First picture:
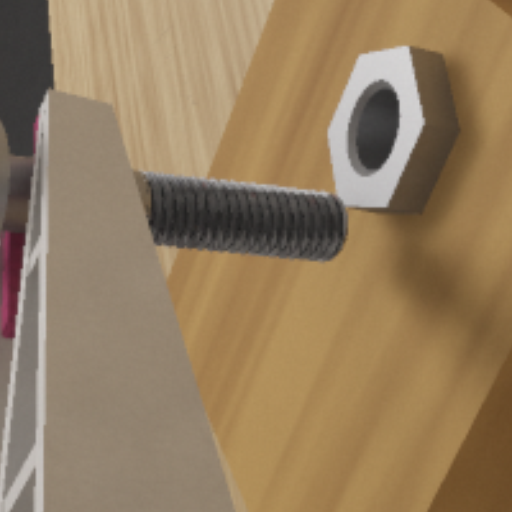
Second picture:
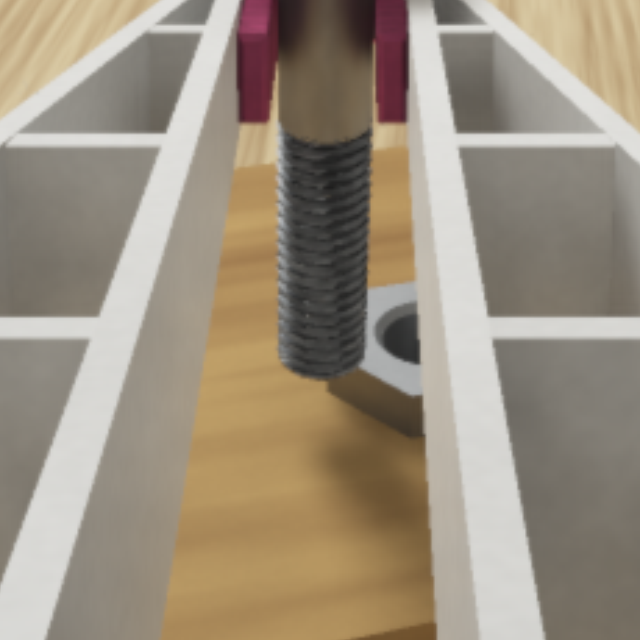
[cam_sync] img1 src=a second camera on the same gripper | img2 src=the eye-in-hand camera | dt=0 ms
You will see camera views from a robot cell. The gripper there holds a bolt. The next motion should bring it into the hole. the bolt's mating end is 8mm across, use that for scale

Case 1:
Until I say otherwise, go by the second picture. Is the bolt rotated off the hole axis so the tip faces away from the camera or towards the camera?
Away

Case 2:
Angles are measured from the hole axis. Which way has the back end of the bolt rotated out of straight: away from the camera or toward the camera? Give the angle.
Toward the camera, 6°

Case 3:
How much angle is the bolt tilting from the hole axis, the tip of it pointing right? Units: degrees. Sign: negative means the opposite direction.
-1

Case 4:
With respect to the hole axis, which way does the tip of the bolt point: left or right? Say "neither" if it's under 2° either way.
neither

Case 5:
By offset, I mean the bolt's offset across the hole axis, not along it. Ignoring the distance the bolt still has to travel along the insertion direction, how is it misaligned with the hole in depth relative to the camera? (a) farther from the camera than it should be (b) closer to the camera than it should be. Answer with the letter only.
b

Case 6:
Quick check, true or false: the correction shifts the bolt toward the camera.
False
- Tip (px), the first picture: (329, 227)
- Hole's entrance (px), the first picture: (372, 128)
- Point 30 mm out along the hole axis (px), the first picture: (122, 75)
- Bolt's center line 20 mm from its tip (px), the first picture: (170, 210)
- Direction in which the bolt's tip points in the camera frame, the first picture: [0.93, 0.12, 0.36]
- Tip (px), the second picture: (321, 353)
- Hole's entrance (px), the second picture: (433, 332)
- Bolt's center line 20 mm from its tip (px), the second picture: (324, 162)
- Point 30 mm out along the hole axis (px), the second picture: (442, 31)
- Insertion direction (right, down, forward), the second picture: [-0.01, 0.94, 0.34]
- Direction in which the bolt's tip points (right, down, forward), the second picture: [-0.02, 0.90, 0.44]
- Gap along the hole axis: 1.8 mm
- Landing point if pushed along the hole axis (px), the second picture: (321, 371)
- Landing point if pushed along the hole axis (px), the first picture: (344, 230)
